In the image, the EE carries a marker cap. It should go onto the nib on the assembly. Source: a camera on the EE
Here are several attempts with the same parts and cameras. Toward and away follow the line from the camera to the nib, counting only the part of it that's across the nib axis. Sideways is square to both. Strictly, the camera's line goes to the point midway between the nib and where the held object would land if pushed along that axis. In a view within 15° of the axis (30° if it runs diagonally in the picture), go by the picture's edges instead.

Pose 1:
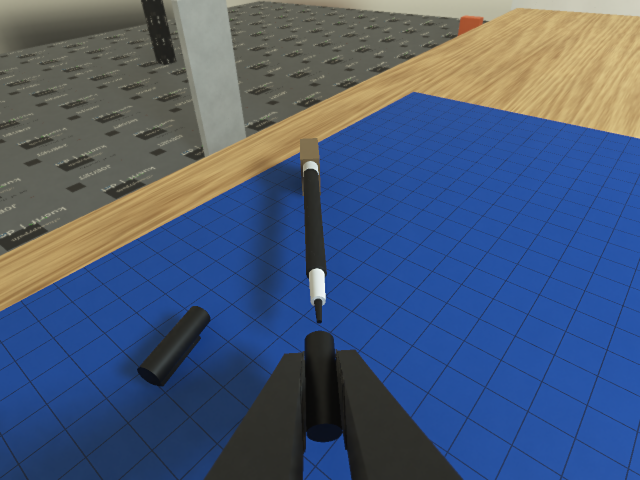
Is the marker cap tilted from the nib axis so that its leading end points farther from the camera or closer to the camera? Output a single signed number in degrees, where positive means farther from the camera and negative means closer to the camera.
0
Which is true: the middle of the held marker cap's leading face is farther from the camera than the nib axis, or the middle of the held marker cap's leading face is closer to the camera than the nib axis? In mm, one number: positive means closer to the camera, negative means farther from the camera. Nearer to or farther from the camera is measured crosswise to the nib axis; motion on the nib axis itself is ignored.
5
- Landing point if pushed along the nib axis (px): (317, 312)

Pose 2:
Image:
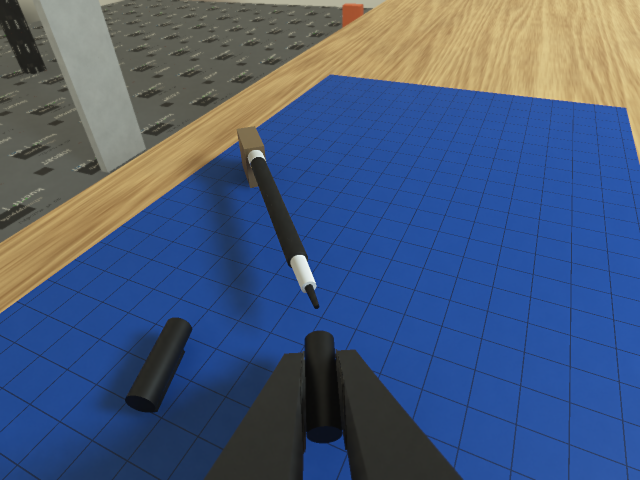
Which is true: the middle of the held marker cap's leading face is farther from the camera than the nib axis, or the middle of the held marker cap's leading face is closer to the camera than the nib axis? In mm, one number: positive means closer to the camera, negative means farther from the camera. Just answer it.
-3
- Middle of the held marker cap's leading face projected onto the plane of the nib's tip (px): (309, 315)

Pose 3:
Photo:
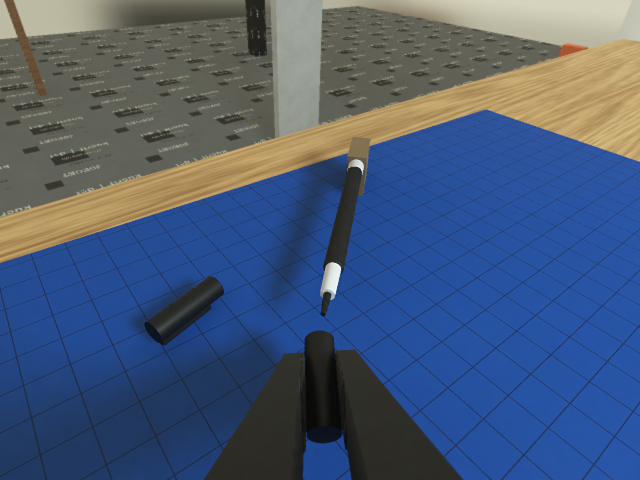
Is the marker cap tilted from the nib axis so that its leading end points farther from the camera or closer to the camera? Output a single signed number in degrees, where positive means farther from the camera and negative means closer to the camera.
-1
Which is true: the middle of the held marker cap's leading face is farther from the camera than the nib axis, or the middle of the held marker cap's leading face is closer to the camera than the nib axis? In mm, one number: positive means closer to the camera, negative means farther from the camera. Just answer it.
2
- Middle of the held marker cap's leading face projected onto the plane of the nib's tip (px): (325, 311)

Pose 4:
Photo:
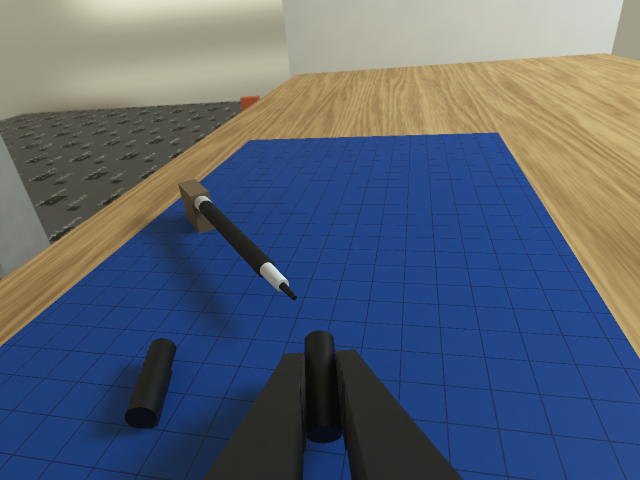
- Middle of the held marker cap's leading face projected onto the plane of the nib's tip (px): (284, 302)

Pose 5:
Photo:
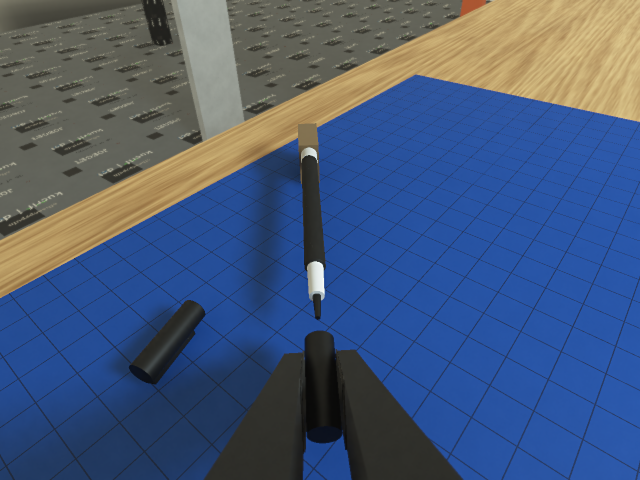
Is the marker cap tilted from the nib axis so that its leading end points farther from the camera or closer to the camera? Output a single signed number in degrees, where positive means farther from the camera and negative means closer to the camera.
0
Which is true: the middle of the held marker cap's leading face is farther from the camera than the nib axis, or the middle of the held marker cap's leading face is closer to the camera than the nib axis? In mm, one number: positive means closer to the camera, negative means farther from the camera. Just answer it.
0
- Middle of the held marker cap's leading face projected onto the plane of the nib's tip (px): (317, 318)

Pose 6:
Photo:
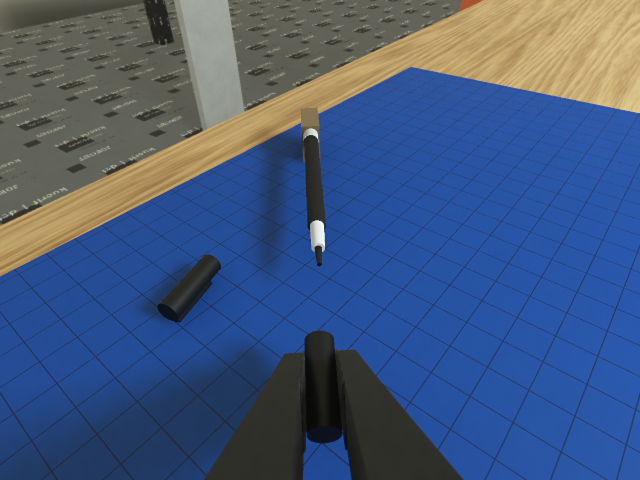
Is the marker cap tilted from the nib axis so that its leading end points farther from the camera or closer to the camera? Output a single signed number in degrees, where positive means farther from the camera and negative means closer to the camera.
0
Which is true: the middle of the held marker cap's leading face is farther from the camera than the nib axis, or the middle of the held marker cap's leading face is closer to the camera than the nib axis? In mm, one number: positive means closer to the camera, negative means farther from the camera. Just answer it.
2
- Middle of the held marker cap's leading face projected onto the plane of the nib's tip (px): (314, 261)
